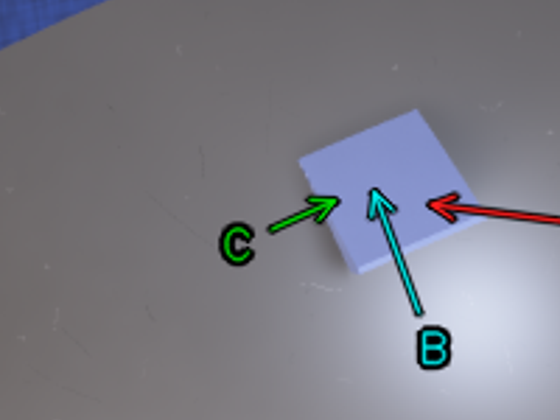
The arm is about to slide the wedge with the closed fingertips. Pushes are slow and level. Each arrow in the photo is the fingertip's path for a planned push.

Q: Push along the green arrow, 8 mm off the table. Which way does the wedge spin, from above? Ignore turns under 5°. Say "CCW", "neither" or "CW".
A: CW
